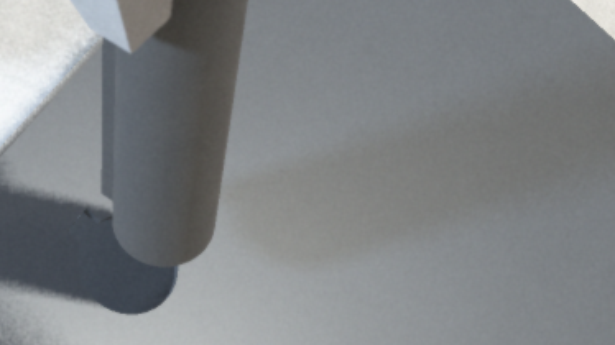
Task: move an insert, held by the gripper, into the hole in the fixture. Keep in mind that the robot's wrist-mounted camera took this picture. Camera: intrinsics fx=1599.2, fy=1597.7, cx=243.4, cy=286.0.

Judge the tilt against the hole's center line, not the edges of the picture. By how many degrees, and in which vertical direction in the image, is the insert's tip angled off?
11° down

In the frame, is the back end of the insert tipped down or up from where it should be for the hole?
up

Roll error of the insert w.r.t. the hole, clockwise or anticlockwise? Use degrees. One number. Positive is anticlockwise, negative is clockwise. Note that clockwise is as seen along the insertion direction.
0

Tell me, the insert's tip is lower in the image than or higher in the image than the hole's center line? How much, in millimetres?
1.9 mm higher

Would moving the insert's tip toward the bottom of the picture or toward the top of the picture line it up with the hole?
Down

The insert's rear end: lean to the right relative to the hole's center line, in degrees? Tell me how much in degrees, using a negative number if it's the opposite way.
-14

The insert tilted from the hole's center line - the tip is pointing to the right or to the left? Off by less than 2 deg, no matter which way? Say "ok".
Right
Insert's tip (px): (163, 220)
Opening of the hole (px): (128, 264)
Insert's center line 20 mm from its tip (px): (171, 127)
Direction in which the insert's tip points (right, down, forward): [-0.08, 0.43, 0.90]
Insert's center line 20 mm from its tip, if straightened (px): (219, 164)
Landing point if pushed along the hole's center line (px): (136, 248)
